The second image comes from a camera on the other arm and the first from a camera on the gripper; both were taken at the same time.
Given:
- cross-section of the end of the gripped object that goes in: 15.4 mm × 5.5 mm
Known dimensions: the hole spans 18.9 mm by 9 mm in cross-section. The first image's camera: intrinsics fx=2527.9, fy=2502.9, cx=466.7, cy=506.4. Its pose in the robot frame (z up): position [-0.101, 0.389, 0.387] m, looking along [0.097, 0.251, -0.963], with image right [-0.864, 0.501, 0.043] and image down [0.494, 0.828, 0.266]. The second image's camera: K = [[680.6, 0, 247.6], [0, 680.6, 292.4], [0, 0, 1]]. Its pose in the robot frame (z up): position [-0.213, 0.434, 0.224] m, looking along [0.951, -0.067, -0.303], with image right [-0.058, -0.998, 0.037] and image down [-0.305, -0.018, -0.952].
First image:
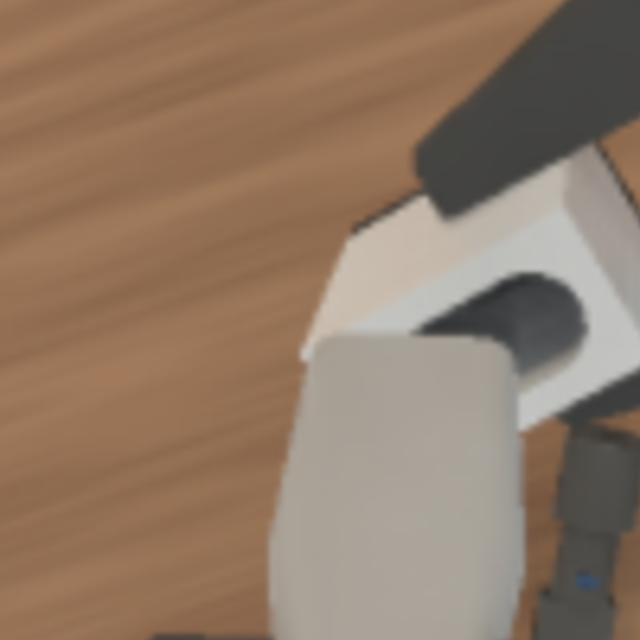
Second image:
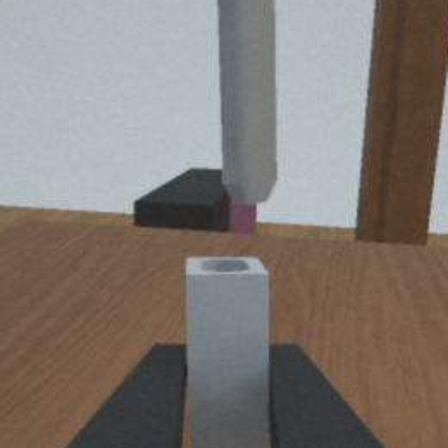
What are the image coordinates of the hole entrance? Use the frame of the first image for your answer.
(477, 356)
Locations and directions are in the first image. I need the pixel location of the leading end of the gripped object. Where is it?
(413, 354)
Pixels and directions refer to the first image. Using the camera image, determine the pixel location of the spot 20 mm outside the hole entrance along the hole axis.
(461, 439)
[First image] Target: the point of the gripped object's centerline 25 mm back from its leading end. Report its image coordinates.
(404, 465)
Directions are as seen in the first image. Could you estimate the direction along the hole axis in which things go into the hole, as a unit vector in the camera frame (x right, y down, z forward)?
[0.06, -0.36, 0.93]
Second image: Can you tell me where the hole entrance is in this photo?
(224, 265)
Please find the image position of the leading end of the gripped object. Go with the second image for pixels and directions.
(251, 203)
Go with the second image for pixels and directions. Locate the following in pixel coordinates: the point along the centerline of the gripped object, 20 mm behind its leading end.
(249, 94)
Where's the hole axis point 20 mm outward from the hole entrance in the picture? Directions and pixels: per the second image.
(223, 158)
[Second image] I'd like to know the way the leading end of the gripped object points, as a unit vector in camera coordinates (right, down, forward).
[0.02, 0.97, 0.22]
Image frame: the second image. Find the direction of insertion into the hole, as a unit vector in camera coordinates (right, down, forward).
[0.00, 0.99, 0.17]
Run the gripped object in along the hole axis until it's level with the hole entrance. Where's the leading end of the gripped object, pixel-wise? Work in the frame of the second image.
(251, 263)
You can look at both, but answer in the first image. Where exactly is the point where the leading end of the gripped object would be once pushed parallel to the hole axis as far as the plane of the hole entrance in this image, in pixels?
(425, 310)
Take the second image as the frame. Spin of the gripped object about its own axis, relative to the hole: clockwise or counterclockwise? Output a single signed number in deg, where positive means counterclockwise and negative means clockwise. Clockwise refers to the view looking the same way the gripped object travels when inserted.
-34
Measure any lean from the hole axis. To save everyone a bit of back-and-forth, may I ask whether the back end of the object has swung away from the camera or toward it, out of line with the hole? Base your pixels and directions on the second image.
Toward
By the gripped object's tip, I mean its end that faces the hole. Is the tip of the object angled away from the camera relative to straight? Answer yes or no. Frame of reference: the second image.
yes
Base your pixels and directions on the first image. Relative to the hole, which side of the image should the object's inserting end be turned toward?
Right
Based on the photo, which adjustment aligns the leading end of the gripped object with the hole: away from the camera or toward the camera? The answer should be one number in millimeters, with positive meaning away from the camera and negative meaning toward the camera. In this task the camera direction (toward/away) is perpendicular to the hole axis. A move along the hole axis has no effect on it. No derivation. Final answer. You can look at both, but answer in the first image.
+3
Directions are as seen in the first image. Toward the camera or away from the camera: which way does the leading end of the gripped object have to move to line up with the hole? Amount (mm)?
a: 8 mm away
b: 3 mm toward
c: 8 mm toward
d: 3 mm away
d
